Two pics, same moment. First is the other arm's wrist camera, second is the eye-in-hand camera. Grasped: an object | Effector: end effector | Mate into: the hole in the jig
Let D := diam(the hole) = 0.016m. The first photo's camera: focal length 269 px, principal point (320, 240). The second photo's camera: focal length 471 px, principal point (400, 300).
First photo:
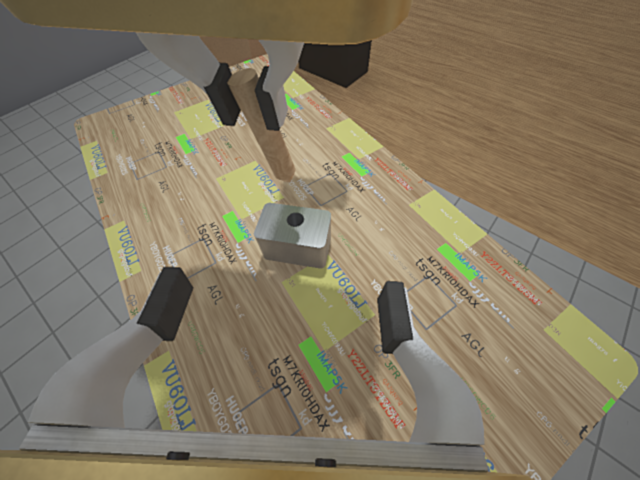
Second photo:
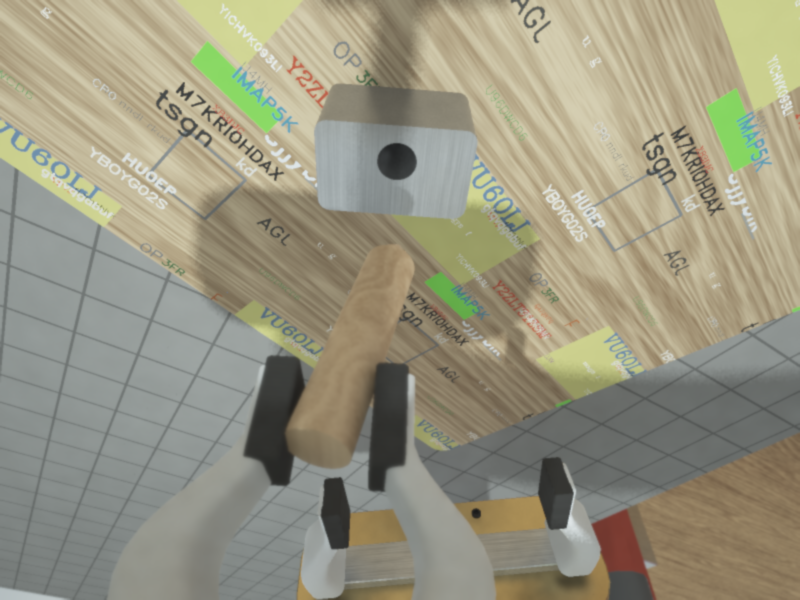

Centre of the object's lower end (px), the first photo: (289, 181)
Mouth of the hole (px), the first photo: (295, 219)
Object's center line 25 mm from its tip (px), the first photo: (276, 153)
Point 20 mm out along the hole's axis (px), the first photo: (292, 205)
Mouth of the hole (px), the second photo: (397, 162)
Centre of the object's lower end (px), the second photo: (397, 248)
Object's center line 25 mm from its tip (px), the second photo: (376, 298)
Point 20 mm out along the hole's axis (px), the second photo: (395, 186)
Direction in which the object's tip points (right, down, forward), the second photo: [0.23, -0.66, 0.72]
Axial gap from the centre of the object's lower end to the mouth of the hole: 53.1 mm
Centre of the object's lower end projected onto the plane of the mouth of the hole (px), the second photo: (401, 170)
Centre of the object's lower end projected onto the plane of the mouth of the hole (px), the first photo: (296, 223)
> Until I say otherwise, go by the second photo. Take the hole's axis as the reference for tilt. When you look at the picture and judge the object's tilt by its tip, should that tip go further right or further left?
The tip should go further left.
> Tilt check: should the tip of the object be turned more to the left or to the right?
left
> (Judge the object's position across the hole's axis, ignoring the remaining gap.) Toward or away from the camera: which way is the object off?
Away from the camera
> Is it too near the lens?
No
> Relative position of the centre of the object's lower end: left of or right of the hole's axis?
Right
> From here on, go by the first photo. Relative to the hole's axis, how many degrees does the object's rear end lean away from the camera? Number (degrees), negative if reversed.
4
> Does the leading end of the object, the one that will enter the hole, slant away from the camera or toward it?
toward
